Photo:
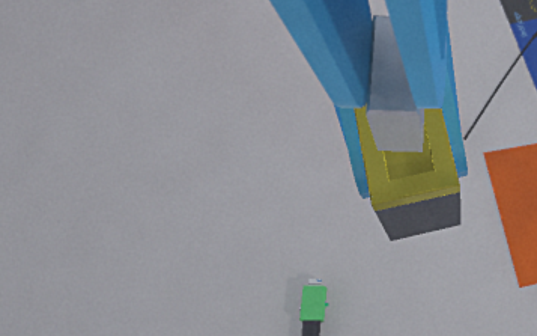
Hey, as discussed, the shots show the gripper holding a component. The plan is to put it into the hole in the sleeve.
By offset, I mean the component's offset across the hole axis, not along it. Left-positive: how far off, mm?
-1 mm

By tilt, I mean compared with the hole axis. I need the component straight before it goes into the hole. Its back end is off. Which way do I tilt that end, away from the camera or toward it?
Away from the camera.

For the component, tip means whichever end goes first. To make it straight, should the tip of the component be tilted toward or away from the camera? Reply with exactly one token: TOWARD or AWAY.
TOWARD

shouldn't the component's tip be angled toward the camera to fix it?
yes

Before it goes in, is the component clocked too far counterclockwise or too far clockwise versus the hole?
clockwise

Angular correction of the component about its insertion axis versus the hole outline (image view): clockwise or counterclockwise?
counterclockwise

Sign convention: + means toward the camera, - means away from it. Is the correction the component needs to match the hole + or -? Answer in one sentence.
The correction is -.
